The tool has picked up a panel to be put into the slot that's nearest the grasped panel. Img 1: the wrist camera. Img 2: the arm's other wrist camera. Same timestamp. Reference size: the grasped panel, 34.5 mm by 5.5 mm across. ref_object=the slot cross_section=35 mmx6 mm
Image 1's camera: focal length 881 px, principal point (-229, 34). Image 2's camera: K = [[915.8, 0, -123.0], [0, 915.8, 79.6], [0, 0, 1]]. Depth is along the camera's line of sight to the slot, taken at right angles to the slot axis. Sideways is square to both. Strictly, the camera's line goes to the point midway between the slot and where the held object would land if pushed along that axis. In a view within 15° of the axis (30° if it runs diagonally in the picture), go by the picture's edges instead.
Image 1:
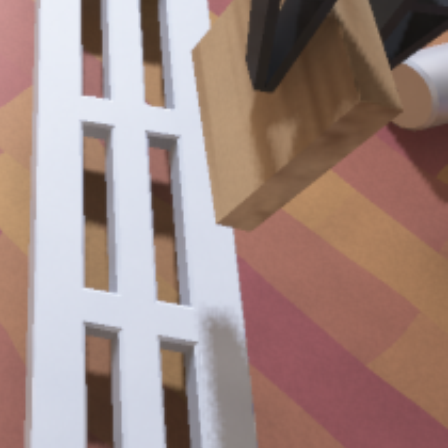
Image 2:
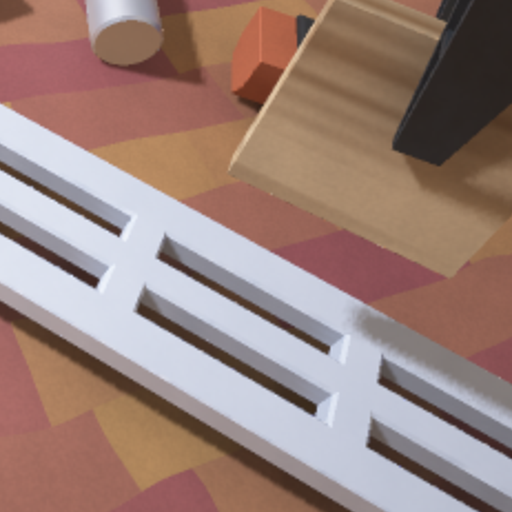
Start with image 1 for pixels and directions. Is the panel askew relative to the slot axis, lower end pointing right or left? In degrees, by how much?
left, 2°
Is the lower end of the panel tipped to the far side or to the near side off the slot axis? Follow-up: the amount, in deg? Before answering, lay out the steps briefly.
If it were straight, the panel would be seen about 38° from end-on
It's seen about 45° from end-on
Its rear end leans 45 - 38 = 7° to the far side, so its lower end points to the near side
Answer: near side, 7°
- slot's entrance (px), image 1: (169, 214)
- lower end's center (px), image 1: (218, 135)
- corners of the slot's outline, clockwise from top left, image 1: (148, 133), (178, 138), (192, 305), (158, 299)
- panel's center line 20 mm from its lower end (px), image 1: (286, 66)
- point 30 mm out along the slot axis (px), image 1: (235, 142)
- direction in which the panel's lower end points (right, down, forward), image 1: [-0.11, 0.61, 0.79]
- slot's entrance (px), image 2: (252, 295)
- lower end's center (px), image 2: (336, 214)
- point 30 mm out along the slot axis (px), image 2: (343, 205)
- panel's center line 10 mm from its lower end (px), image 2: (369, 171)
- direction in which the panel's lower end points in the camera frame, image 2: [-0.17, 0.74, 0.65]
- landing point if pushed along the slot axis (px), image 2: (244, 304)
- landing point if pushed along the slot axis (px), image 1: (153, 208)
